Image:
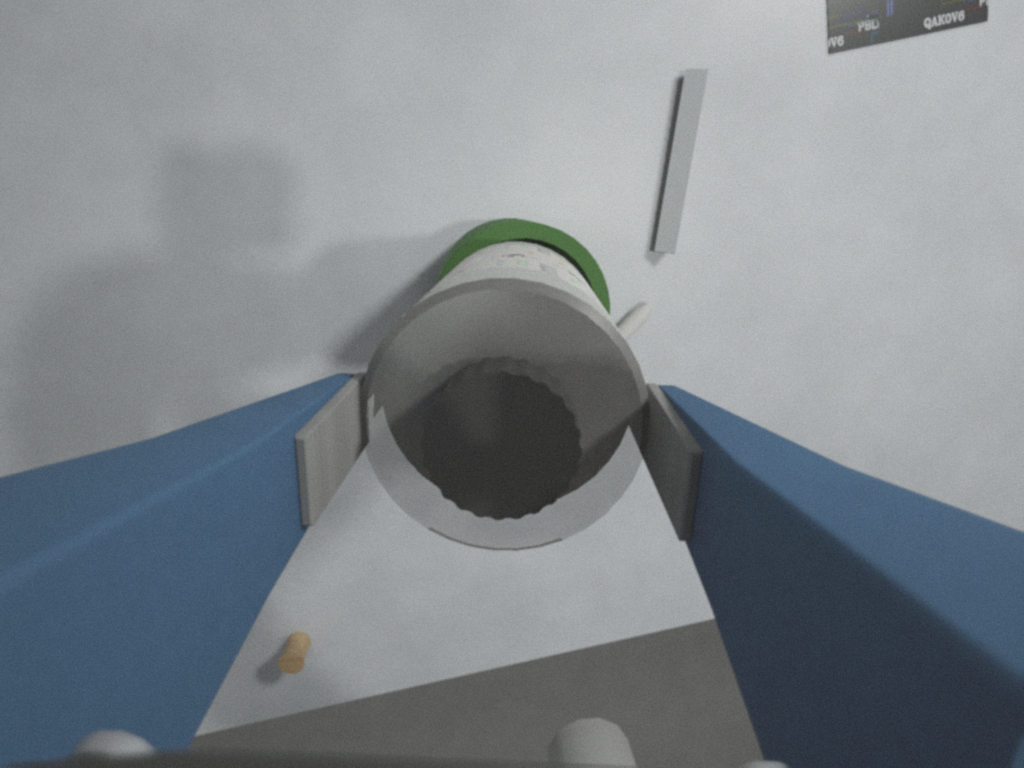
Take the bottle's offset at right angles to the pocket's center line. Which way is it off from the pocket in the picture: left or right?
Left

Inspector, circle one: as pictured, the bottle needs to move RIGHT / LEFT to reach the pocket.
Right

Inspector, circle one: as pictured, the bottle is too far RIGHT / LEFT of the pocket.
Left

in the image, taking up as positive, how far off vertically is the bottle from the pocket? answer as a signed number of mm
+1.6 mm

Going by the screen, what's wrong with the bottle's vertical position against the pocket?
It's high

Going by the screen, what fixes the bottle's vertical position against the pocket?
Bring it lower

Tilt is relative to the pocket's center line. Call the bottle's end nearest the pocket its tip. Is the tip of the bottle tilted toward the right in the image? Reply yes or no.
yes
